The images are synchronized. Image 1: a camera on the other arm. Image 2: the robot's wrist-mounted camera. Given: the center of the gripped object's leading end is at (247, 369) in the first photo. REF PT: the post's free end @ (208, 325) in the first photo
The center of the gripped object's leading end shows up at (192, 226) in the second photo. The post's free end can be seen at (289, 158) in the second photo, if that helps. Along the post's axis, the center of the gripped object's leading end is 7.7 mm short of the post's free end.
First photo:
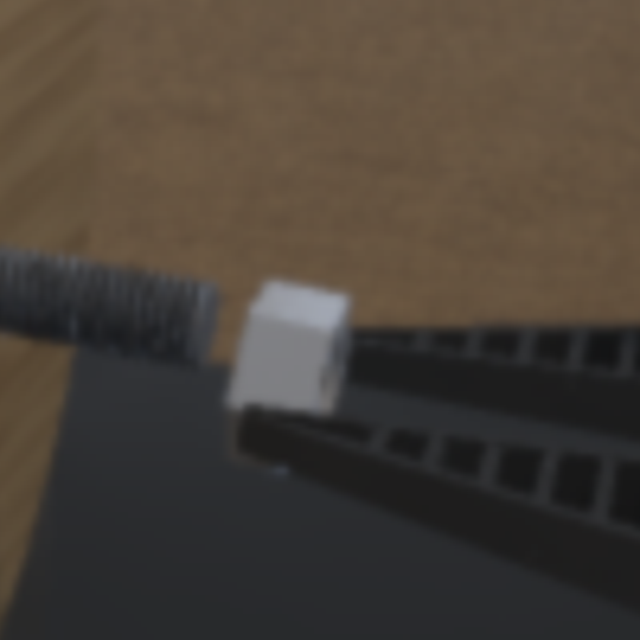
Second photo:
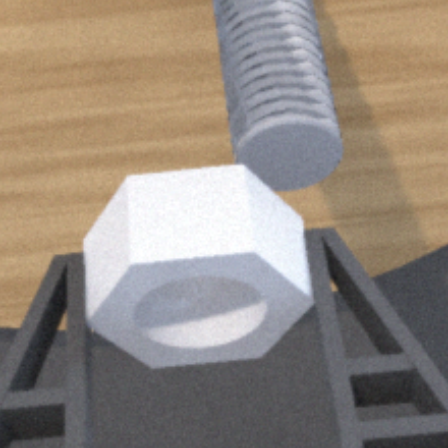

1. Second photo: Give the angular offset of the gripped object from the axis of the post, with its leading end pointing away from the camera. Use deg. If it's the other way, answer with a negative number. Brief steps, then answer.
If it were straight, the gripped object would be seen about 52° from end-on
It's seen about 55° from end-on
Its back end leans 55 - 52 = 3° away from the camera, so its leading end points toward the camera
=> -3

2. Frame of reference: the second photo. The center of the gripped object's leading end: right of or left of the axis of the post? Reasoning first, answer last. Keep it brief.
Leading end at (192, 226), post at (289, 158)
Gap along the axis ≈ 7.7 mm
Pushed straight on, it lands at (186, 169)
Its miss has a component of 103.0 px left
Scale that way ≈ 9.46 px/mm
Offset = 103.0 / 9.46 = 10.9 mm
=> Left
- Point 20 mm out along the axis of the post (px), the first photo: (364, 353)
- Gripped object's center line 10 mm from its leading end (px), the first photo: (328, 387)
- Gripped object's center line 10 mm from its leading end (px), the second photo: (199, 311)
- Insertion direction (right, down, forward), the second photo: [-0.06, -0.71, 0.70]
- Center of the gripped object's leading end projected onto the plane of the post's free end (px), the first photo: (185, 358)
